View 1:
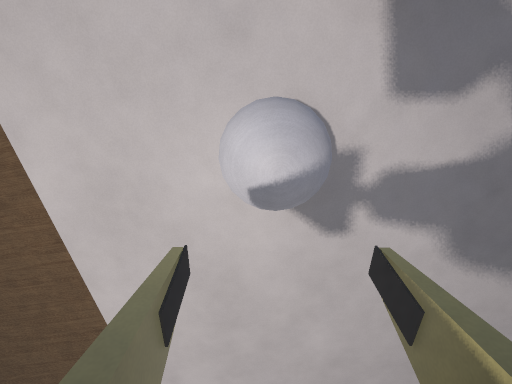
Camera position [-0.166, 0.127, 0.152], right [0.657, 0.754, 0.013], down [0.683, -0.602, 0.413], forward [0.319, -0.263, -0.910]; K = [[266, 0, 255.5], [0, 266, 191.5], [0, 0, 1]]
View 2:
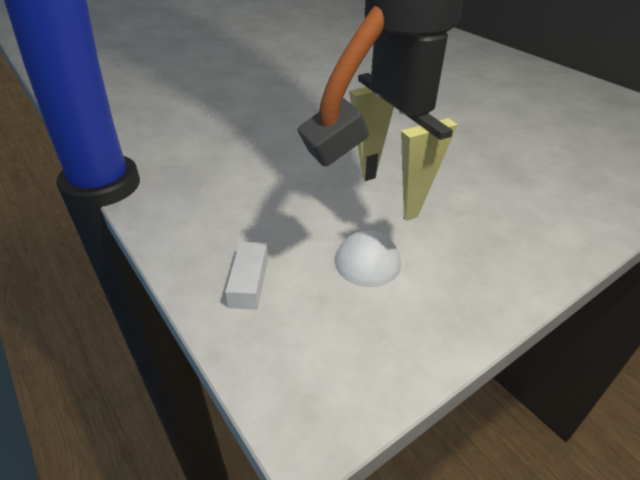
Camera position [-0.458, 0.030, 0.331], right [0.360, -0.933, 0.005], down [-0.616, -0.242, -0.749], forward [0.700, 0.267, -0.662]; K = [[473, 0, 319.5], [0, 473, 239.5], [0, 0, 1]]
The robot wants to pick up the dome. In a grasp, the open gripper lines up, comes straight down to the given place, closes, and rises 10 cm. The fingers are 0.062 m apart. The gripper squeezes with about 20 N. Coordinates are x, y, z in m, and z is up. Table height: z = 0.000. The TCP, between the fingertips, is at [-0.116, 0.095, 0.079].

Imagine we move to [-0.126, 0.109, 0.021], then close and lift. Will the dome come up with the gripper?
No.

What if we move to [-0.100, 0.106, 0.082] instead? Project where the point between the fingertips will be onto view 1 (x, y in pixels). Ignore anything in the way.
[334, 275]

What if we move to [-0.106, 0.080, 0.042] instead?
[261, 239]
